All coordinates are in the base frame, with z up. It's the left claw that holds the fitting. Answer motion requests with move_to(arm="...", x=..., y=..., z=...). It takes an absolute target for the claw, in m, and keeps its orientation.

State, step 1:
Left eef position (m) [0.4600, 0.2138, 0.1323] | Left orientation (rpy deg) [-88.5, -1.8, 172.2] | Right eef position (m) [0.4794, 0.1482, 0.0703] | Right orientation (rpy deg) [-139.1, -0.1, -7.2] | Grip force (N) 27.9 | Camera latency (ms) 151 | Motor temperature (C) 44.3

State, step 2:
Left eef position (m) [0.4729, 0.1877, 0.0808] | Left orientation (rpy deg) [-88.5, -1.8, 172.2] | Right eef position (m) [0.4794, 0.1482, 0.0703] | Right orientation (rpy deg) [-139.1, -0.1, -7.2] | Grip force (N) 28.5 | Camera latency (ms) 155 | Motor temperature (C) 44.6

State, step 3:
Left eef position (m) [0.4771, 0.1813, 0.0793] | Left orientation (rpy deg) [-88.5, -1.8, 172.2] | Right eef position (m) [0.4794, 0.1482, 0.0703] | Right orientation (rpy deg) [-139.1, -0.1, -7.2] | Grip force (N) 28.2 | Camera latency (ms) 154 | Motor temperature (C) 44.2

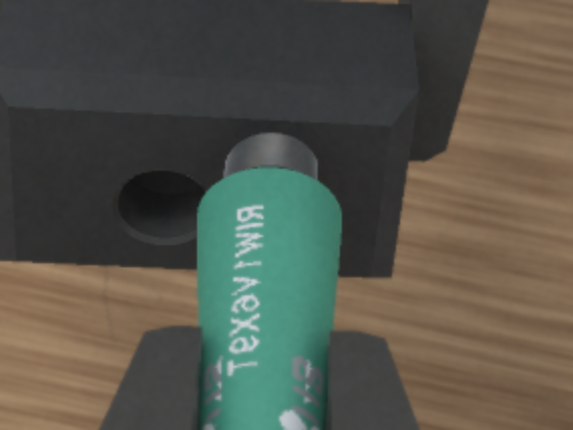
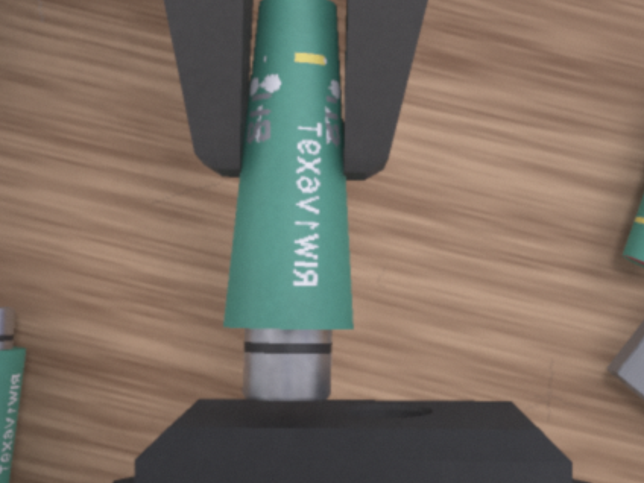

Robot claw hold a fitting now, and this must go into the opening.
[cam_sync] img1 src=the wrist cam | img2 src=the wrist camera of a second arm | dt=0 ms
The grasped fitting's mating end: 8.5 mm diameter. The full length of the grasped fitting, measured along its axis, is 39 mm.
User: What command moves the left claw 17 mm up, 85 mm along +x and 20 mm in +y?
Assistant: move_to(arm="left", x=0.5621, y=0.2013, z=0.0963)
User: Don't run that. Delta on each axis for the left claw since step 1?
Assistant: [0.0171, -0.0325, -0.0530]
